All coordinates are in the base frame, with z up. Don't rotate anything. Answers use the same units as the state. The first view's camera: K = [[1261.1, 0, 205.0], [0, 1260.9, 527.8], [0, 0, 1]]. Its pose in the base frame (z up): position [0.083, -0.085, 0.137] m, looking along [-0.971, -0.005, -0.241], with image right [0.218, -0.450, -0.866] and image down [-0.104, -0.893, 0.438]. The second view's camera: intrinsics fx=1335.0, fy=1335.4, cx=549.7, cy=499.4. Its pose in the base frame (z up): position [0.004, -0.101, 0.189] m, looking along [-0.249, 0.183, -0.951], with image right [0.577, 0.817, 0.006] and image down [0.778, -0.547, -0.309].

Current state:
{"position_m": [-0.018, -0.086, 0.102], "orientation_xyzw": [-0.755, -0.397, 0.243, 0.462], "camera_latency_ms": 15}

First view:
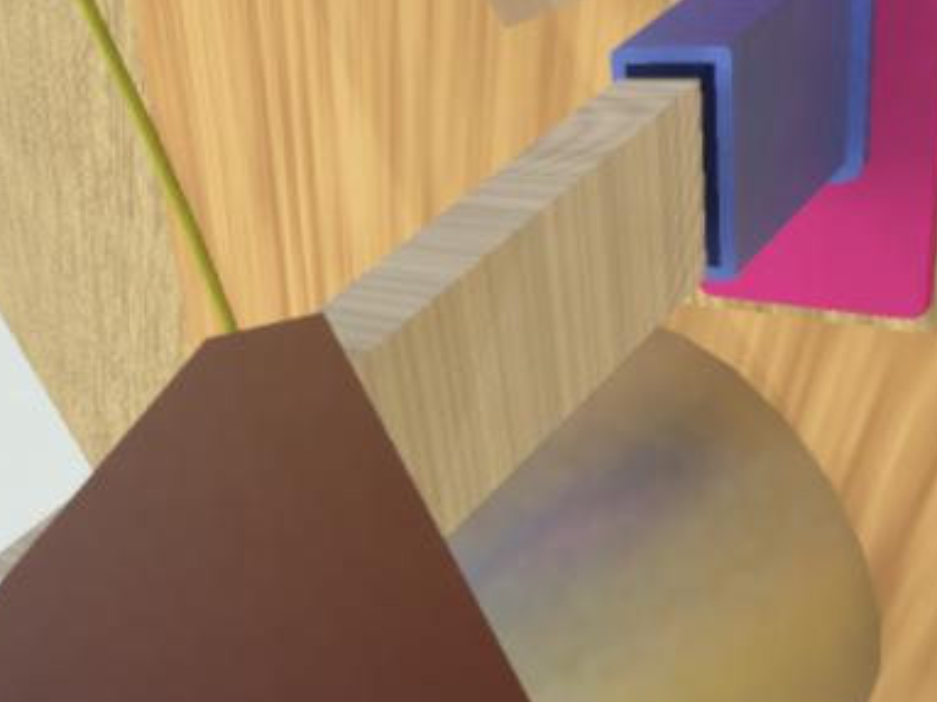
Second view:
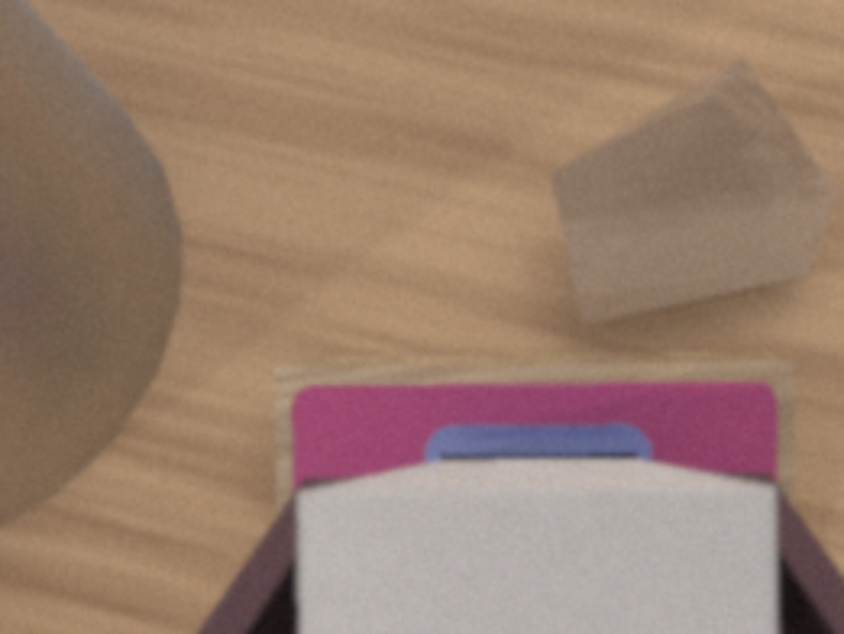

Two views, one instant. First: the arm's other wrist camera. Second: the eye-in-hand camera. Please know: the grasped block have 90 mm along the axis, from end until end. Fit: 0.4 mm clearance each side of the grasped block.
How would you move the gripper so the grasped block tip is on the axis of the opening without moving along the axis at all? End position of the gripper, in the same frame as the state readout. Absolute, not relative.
[-0.018, -0.086, 0.102]
